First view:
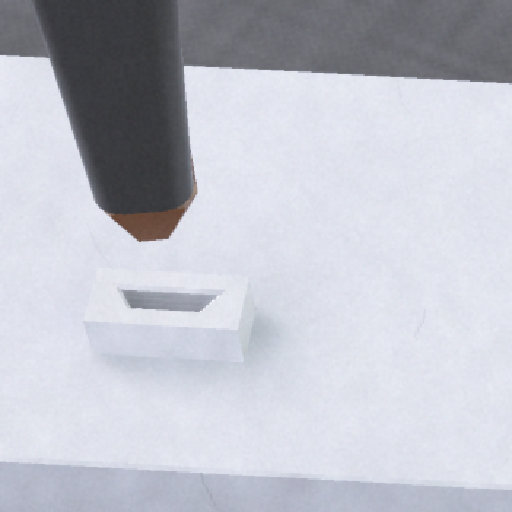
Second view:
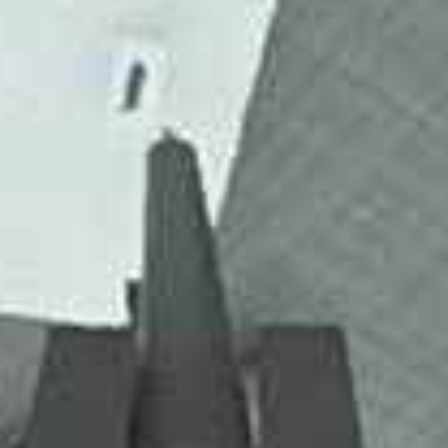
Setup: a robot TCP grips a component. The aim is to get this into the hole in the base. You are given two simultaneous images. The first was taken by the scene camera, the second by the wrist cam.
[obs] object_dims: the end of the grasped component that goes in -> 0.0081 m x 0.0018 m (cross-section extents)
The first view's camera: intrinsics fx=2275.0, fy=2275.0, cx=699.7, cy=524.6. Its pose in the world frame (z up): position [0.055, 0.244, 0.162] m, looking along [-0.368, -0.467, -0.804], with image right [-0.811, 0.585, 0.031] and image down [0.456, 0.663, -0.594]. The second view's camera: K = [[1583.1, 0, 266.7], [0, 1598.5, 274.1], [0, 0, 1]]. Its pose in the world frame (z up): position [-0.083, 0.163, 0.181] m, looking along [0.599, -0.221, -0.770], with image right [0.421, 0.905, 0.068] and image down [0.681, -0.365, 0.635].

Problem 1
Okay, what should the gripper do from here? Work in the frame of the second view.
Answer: Roll the component 14° clockwise, as seen from its rear end. Move the component 0.40 cm left and 0.06 cm to the far side. Then guide it straight in.
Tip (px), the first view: (153, 237)
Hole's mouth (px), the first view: (167, 298)
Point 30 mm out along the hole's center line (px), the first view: (104, 30)
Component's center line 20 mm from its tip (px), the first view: (116, 52)
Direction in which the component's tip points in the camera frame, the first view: [-0.06, 0.58, 0.81]
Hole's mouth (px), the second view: (134, 88)
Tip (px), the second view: (169, 137)
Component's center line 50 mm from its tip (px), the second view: (193, 433)
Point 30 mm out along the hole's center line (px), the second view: (135, 239)
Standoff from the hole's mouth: 1.17 cm
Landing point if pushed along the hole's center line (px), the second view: (167, 83)
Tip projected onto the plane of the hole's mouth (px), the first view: (175, 333)
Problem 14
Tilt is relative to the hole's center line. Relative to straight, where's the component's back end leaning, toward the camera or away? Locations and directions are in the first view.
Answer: It's leaning toward the camera.
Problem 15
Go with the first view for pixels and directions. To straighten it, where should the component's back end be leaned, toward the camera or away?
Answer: It should be leaned away from the camera.
